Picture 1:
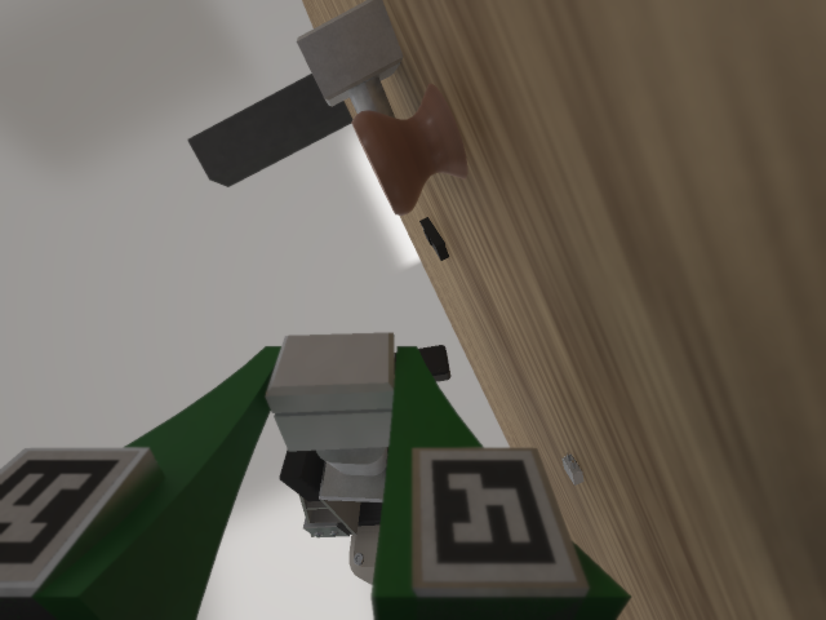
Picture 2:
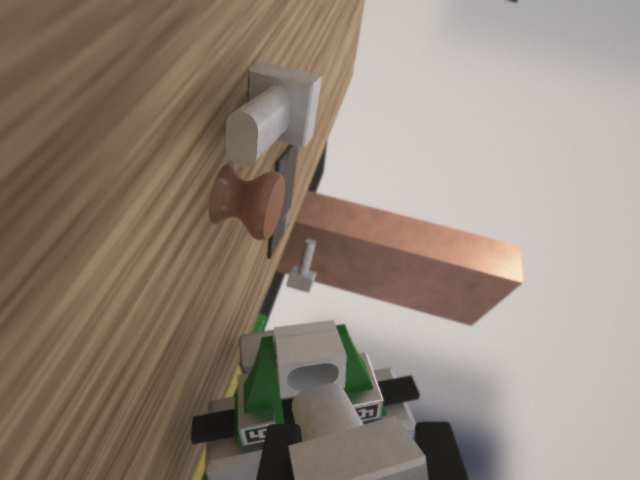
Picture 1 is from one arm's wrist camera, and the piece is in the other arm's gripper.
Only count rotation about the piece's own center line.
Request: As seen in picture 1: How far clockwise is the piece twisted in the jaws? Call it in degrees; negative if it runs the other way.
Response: 5
